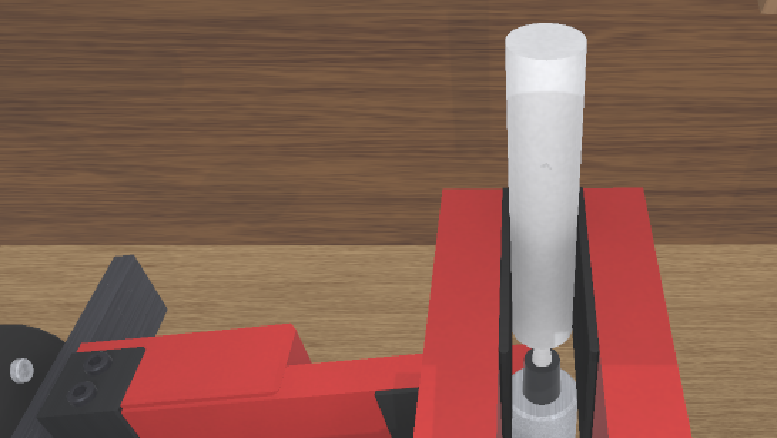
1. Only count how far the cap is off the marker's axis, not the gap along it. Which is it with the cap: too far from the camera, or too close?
Too close to the camera, 2.6 mm.
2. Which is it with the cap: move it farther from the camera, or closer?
Move it farther from the camera, 2.6 mm.
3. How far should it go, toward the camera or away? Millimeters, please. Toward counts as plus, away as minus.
-2.6 mm
